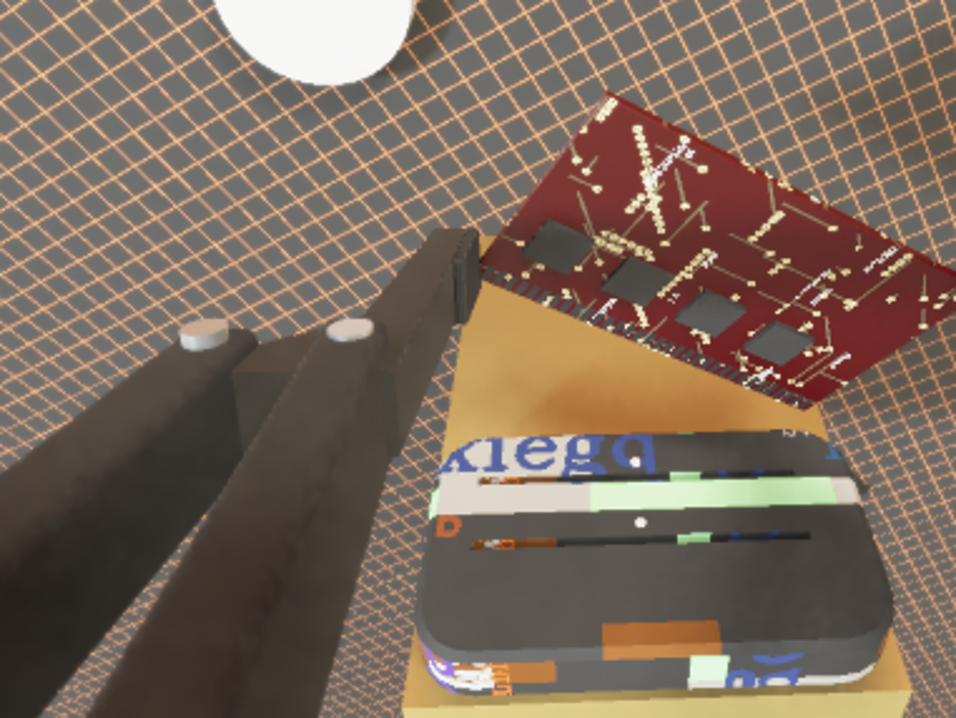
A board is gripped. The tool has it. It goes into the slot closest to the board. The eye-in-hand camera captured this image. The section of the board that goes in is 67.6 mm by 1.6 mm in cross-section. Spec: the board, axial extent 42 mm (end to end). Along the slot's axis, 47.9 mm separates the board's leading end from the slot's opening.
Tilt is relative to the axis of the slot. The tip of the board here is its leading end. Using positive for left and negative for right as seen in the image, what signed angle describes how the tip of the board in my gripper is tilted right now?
32°
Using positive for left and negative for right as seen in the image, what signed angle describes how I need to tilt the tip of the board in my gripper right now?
-32°
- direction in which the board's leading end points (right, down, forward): [-0.51, 0.59, 0.63]
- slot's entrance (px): [642, 539]
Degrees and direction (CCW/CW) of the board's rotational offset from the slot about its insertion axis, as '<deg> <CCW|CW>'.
2 CW
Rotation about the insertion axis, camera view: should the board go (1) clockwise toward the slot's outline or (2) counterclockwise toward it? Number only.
2
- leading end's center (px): [650, 345]
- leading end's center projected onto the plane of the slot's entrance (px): [643, 519]
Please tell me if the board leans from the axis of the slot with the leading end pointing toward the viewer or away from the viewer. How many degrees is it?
away, 10°
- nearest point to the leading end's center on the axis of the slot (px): [649, 365]
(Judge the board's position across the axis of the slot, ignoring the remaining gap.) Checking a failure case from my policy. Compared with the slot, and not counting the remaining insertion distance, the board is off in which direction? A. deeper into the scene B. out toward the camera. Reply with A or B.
A
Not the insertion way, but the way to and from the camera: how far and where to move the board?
4.8 mm closer to the camera
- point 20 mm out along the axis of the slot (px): [644, 474]
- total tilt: 33°
